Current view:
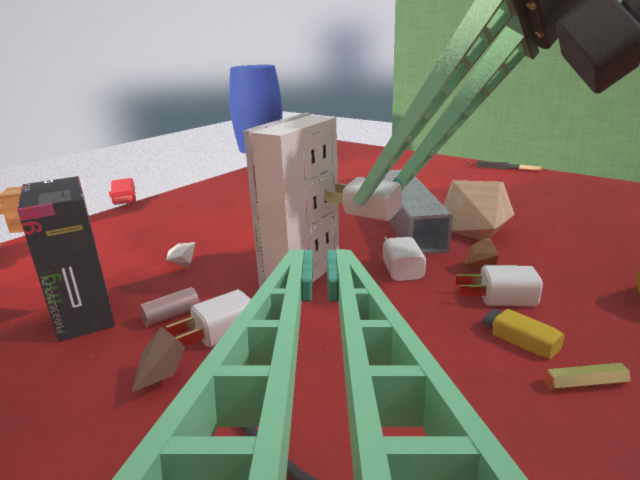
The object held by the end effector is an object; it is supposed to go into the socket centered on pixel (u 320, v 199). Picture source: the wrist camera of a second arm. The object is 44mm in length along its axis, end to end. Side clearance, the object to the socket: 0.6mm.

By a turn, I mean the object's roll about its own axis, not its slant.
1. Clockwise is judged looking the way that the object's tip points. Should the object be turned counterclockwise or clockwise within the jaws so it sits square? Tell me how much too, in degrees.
clockwise, 30°
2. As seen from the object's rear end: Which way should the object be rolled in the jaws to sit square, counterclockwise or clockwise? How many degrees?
clockwise, 30°
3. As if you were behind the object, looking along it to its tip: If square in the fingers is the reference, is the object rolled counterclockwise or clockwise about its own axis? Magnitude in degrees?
counterclockwise, 30°
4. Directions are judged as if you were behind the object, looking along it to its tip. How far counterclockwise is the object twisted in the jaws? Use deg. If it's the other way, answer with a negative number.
30
